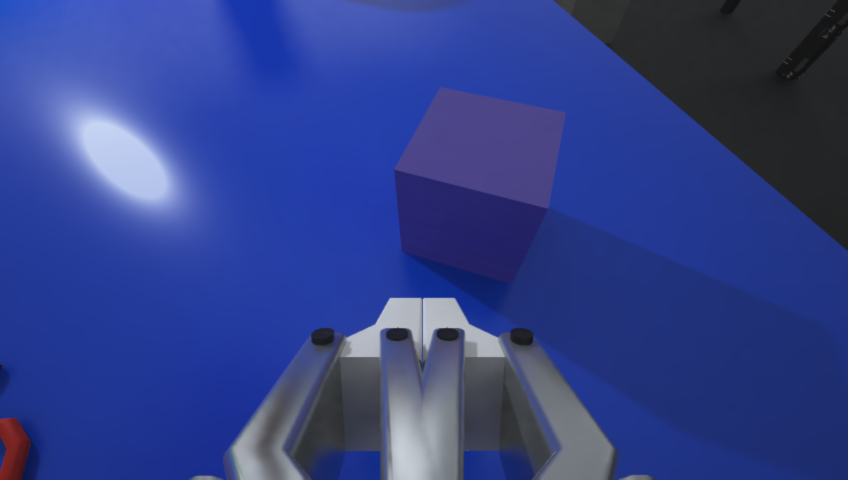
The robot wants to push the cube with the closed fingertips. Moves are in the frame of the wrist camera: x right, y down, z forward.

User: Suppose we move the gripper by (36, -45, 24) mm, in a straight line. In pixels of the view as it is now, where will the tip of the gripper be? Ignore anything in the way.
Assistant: (523, 189)

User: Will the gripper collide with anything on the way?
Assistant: Yes.

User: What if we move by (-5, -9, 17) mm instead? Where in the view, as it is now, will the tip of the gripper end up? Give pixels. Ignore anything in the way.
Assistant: (407, 293)
